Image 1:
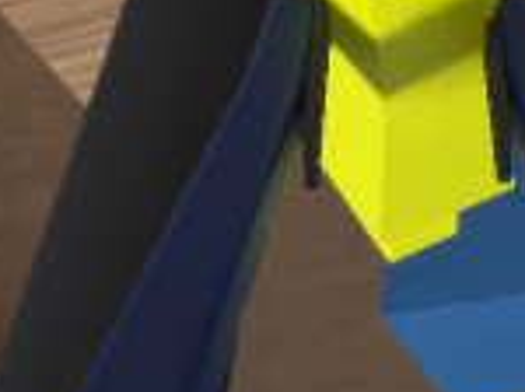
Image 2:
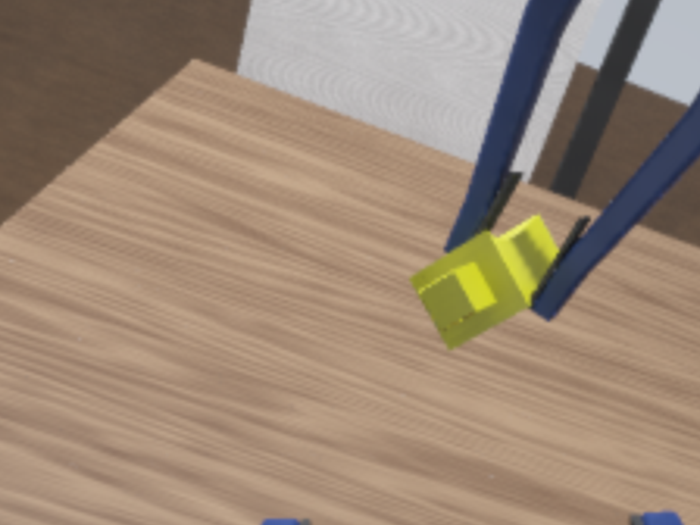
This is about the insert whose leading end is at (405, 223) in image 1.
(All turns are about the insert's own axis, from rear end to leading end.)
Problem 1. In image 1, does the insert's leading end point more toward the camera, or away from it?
Away
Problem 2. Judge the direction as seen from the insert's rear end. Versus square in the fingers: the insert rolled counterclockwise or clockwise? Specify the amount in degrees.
Counterclockwise, 29°
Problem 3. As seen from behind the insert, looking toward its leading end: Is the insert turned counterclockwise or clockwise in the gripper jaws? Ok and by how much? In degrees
Counterclockwise, 29°
